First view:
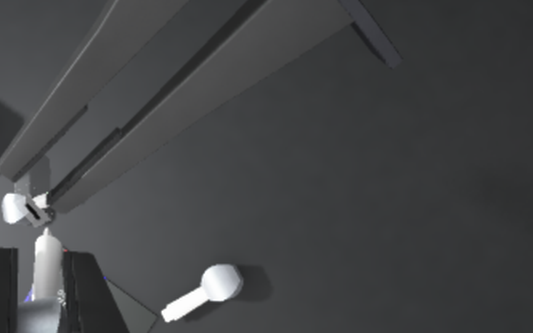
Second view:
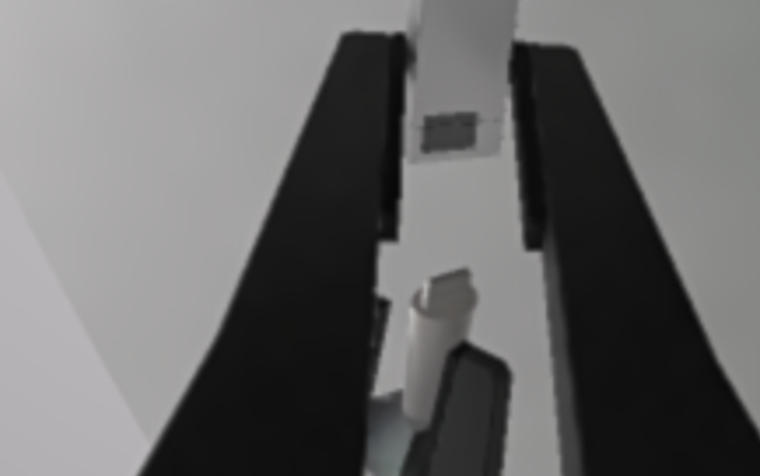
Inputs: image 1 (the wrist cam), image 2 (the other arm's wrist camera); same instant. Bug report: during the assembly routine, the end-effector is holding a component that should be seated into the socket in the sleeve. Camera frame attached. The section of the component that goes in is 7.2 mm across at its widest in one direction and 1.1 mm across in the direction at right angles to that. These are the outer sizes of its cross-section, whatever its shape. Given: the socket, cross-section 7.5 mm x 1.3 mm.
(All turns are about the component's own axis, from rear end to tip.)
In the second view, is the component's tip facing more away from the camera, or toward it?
Toward
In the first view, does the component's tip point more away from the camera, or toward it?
Away
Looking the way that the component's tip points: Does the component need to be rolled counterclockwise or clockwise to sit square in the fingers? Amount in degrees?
Clockwise, 26°
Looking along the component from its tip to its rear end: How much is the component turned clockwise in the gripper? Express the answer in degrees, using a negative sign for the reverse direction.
26
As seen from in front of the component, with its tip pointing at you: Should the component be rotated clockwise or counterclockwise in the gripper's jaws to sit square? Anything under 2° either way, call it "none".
Counterclockwise
